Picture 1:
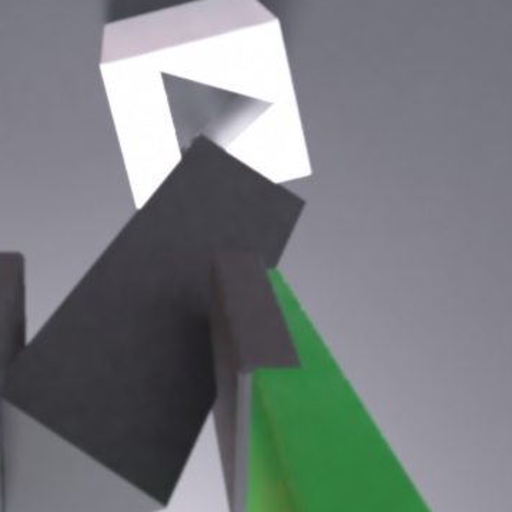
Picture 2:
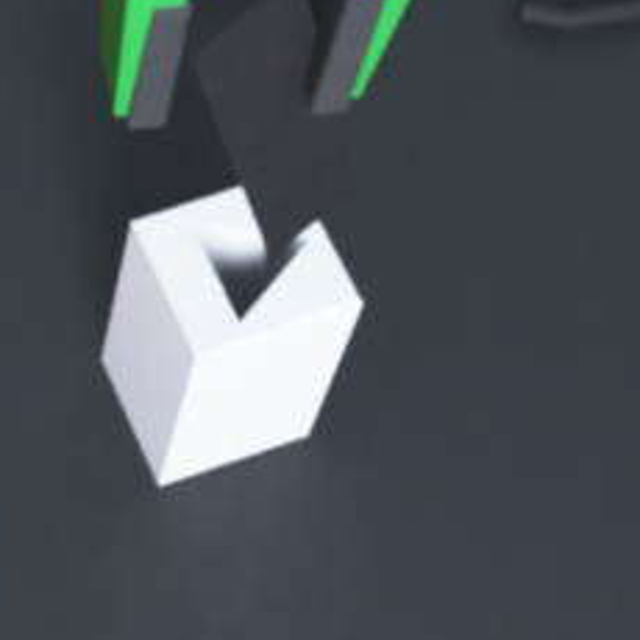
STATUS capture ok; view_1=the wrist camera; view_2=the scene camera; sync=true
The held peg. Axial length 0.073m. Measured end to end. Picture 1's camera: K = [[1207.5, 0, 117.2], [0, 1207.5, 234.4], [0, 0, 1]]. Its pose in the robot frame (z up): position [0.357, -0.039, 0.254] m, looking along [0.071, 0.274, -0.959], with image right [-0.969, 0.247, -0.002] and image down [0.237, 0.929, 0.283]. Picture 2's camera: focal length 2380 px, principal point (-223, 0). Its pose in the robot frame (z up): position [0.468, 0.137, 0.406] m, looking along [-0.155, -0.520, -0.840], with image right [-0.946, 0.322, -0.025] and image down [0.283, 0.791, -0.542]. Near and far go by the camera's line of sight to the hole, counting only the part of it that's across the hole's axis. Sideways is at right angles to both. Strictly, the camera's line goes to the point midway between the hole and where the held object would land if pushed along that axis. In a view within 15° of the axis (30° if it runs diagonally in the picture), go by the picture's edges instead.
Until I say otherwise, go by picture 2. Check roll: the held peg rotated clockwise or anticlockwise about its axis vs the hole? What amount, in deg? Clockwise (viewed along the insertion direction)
clockwise, 14.3 deg
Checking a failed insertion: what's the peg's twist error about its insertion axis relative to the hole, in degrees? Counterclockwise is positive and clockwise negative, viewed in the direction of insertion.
-14.3°
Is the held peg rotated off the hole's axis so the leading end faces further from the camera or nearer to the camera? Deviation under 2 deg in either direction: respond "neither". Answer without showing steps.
further
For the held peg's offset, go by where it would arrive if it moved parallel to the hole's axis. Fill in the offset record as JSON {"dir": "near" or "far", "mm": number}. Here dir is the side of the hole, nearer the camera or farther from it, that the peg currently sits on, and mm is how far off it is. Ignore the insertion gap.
{"dir": "near", "mm": 3.4}
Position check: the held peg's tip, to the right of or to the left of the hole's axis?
right
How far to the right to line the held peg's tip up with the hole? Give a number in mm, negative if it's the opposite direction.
-3.7
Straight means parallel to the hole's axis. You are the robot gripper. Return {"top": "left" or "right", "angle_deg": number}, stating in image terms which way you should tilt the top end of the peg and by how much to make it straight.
{"top": "right", "angle_deg": 12.7}
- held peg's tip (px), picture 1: (234, 195)
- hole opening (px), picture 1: (207, 119)
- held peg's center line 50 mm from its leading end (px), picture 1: (130, 361)
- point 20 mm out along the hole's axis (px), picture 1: (217, 147)
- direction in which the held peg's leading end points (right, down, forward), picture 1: [0.29, -0.35, 0.89]
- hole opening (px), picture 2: (245, 260)
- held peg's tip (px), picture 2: (291, 200)
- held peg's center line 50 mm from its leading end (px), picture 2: (245, 63)
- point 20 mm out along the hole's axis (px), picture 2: (264, 200)
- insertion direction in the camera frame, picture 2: [0.02, 0.54, 0.84]
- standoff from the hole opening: 28.4 mm
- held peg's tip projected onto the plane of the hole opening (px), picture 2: (263, 287)
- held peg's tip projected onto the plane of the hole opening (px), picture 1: (218, 149)
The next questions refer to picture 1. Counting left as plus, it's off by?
-1.8 mm
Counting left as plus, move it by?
1.8 mm
